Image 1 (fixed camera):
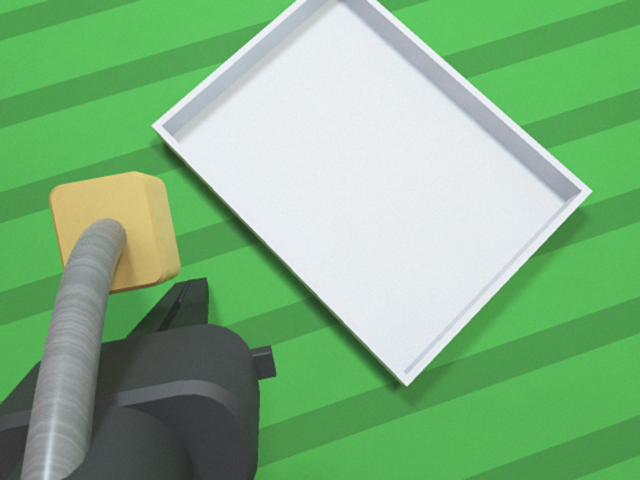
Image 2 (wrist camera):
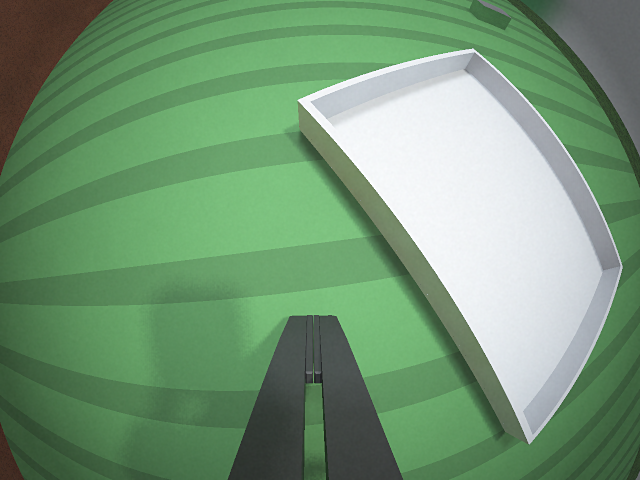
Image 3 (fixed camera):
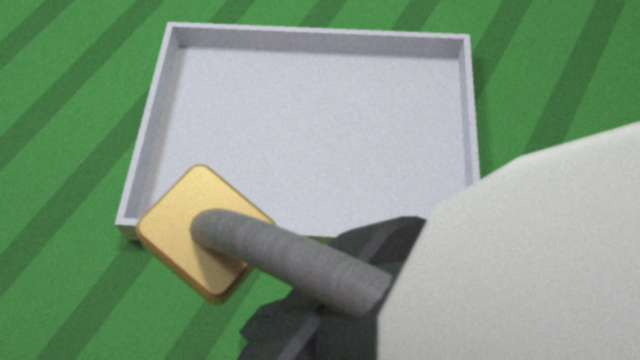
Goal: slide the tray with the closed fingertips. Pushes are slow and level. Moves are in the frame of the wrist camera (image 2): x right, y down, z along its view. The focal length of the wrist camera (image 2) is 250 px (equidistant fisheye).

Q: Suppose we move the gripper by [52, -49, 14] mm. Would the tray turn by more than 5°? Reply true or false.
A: true

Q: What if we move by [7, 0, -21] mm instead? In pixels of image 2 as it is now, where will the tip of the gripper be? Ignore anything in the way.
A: [333, 341]
